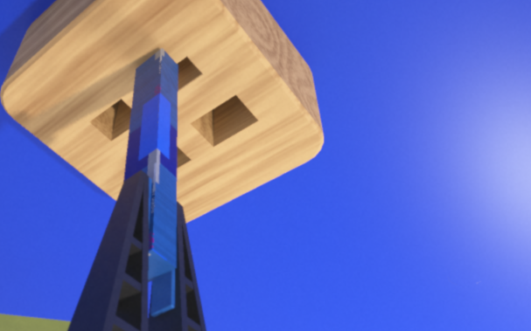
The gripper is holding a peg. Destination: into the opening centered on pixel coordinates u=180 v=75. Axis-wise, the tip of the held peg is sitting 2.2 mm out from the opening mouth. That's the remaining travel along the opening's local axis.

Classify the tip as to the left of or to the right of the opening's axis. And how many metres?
Left, 0.0080 m
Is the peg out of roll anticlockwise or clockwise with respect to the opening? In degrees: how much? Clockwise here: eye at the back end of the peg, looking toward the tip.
0°
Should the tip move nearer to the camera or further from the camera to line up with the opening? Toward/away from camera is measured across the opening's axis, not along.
Further
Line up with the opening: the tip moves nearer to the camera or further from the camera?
Further
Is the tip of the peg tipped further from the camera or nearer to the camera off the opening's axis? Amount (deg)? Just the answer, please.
Further, 3°
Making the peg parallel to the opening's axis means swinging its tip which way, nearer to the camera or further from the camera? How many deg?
Nearer, 3°
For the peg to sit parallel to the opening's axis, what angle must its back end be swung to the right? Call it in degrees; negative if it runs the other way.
-2
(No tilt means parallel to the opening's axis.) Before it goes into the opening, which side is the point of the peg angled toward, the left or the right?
It's angled toward the left.
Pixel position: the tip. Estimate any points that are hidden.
[156, 66]
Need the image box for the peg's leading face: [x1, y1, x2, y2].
[135, 47, 178, 85]
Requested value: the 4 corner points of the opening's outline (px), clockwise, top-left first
[159, 76], [186, 56], [202, 74], [175, 92]
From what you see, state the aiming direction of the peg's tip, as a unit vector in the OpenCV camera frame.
[0.03, -0.73, 0.68]
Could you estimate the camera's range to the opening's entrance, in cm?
18.6 cm
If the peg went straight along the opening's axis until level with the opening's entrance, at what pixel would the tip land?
[157, 63]
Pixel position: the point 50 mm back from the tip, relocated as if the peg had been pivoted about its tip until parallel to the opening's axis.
[141, 173]
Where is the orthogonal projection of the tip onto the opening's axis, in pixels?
[180, 79]
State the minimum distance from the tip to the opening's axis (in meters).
0.0087 m
